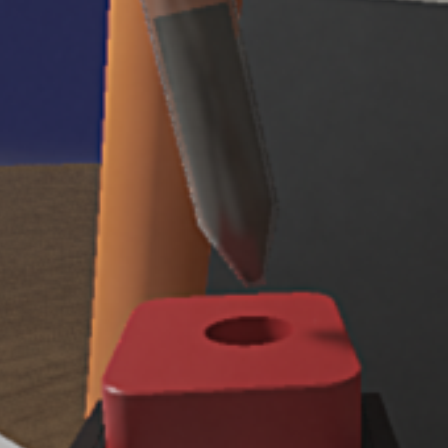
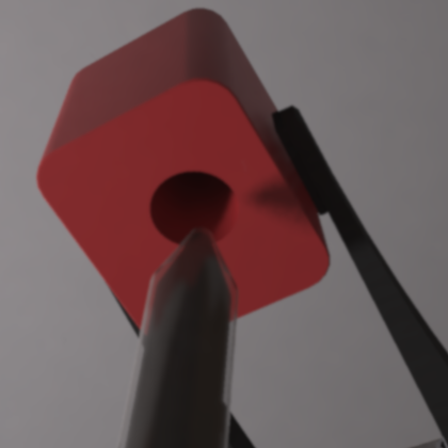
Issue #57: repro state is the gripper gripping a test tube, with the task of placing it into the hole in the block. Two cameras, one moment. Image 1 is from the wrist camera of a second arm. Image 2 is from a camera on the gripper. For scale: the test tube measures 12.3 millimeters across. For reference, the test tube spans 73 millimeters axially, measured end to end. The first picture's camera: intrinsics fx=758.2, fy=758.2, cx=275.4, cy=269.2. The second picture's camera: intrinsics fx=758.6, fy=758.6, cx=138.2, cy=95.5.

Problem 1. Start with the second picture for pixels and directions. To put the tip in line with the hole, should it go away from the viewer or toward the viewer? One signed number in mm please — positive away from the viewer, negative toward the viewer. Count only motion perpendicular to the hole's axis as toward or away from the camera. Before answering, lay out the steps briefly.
The second picture: tip at (201, 234), hole at (194, 209)
The first picture: tip at (255, 283), hole at (249, 330)
Let g be the gap along the axis, d the offset away from the second picture's camera, and s the offset to the right in the second picture
s ≈ 1.2 mm
In the second picture it looks 3.7 mm out along the axis: 0.53 g + 0.85 d - 0.01 s = 3.7
In the first picture it looks 7.2 mm out along the axis: 0.94 g - 0.29 d - 0.16 s = 7.2
Solving: g = 7.7 mm, d = -0.4 mm
So: 0.4
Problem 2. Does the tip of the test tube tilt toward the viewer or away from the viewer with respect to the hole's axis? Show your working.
If it were straight, the test tube would be seen about 34° from end-on
It's seen about 44° from end-on
Its rear end leans 44 - 34 = 10° away from the viewer, so its tip points toward the viewer
So: Toward
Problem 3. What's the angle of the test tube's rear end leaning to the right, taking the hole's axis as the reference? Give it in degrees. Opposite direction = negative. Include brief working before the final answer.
Tip at (201, 234)
30 mm back along its center line: (177, 413)
If it were straight, that would be at (204, 382)
The difference has a component of 28.2 px to the left
At about 8.62 px/mm, that's 28.2 / 8.62 = 3.3 mm
Its rear end leans asin(3.3 / 30) = 6° that way, so its tip points to the right
So: -6
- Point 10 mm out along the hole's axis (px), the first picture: (246, 268)
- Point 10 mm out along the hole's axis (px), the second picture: (194, 246)
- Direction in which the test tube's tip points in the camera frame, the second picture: [0.17, -0.55, 0.82]
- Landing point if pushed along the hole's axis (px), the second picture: (201, 207)
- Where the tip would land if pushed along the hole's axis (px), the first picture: (256, 330)
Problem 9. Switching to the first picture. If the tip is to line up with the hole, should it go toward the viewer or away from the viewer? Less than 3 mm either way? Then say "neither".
neither
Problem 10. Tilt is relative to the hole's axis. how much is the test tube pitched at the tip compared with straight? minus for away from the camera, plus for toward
-6°
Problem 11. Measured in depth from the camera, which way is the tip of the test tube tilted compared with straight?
Away from the camera
